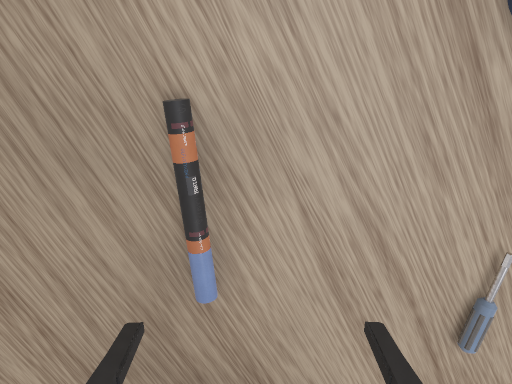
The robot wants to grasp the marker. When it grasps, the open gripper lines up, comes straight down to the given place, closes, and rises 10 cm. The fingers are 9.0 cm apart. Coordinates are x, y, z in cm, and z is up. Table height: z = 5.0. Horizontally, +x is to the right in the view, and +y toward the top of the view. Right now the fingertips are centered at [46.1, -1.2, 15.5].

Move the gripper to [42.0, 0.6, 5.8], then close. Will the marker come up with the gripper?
Yes.
